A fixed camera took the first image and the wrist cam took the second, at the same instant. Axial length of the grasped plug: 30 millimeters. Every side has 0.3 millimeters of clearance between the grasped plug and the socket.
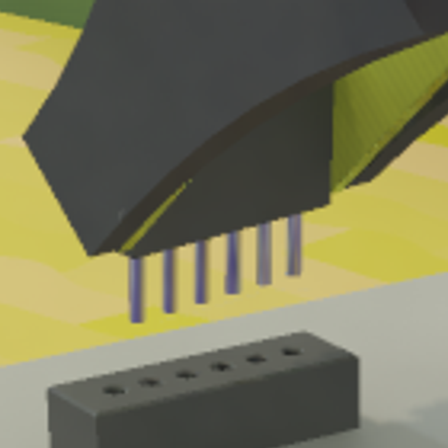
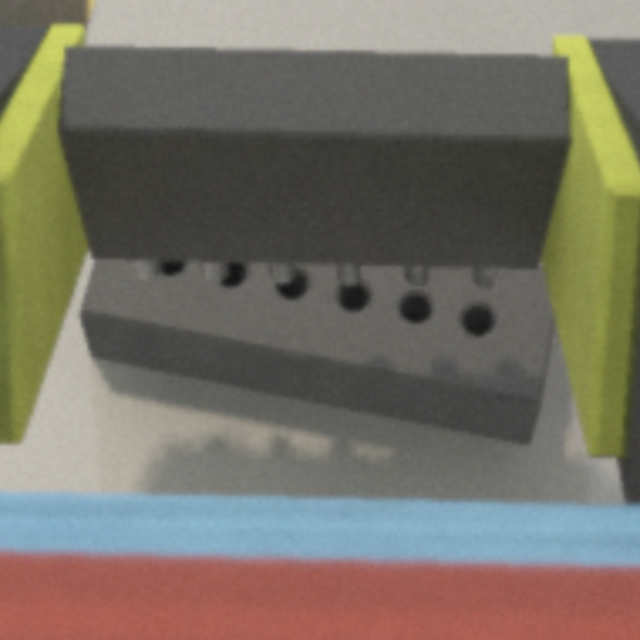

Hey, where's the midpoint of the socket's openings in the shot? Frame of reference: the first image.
(205, 370)

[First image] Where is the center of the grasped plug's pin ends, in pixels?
(217, 296)

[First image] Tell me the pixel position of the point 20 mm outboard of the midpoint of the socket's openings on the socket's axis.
(201, 210)

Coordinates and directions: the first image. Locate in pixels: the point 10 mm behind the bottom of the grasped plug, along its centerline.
(218, 215)

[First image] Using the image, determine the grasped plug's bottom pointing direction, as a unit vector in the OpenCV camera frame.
[-0.01, 0.88, 0.48]

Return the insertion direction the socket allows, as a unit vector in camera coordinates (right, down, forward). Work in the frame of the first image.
[0.02, 0.89, 0.46]

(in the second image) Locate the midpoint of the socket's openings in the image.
(323, 289)

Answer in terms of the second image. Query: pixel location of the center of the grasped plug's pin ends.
(315, 272)

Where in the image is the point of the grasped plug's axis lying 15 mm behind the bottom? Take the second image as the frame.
(315, 189)

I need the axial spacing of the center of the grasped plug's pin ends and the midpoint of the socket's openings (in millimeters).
10.1

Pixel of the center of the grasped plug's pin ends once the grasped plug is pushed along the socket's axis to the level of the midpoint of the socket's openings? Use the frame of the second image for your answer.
(316, 324)

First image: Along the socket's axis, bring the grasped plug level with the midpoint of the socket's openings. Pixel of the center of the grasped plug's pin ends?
(218, 376)

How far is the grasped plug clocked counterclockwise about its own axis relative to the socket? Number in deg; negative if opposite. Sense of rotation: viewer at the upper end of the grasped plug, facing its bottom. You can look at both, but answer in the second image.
11

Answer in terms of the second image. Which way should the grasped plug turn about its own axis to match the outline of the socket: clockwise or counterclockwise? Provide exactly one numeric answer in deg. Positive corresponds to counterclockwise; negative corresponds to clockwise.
-11

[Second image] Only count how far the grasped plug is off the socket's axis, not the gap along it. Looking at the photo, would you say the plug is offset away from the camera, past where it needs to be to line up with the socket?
No

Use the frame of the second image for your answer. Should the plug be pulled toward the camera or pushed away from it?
pushed
